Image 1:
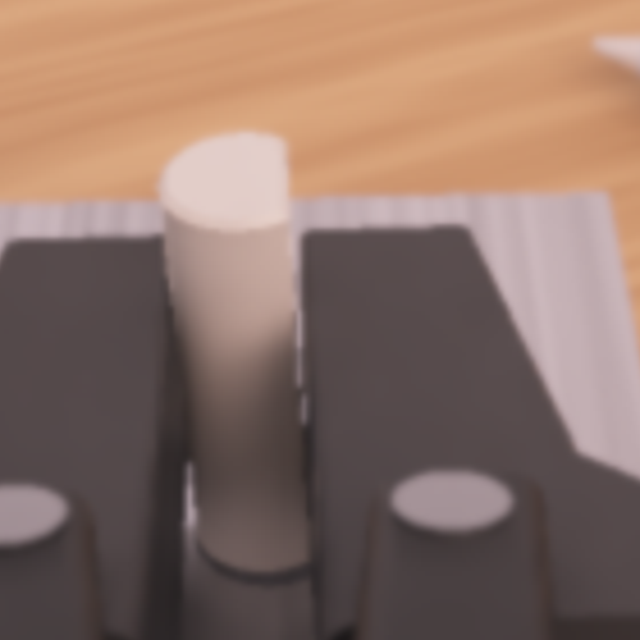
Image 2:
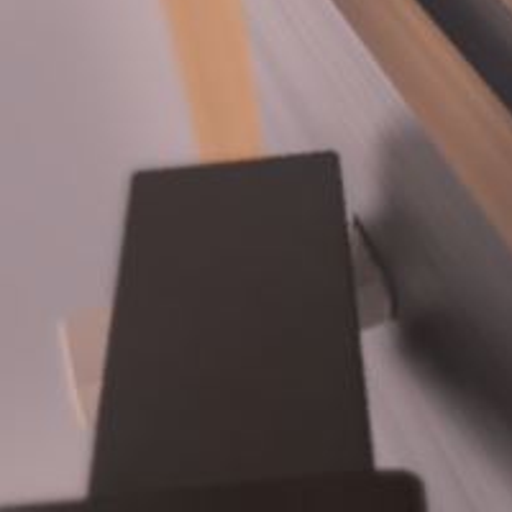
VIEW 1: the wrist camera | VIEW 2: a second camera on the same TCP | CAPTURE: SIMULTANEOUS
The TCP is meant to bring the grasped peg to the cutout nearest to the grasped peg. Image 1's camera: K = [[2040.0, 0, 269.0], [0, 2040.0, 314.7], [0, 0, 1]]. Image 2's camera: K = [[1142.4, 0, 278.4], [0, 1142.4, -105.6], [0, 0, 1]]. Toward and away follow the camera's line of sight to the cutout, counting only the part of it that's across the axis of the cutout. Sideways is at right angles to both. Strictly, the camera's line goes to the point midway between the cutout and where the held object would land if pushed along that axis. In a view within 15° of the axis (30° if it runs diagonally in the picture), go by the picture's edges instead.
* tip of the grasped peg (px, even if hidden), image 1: [267, 524]
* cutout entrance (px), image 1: [270, 528]
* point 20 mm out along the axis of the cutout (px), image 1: [260, 271]
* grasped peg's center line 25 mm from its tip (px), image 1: [240, 178]
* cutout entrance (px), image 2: [375, 266]
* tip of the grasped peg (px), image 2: [371, 268]
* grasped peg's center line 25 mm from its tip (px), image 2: [73, 374]
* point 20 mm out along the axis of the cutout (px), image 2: [140, 353]
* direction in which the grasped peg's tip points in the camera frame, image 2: [0.94, -0.26, 0.20]
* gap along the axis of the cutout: 0.0 cm
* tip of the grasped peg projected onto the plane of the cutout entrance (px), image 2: [375, 267]
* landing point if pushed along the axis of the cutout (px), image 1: [267, 528]
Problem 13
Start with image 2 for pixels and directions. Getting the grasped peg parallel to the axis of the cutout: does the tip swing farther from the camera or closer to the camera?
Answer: farther
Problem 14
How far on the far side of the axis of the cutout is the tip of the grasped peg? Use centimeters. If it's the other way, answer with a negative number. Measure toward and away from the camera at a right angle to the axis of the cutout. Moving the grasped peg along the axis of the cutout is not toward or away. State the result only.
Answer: 0.0
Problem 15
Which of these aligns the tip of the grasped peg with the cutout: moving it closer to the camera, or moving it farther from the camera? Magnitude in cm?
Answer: 0.0 cm
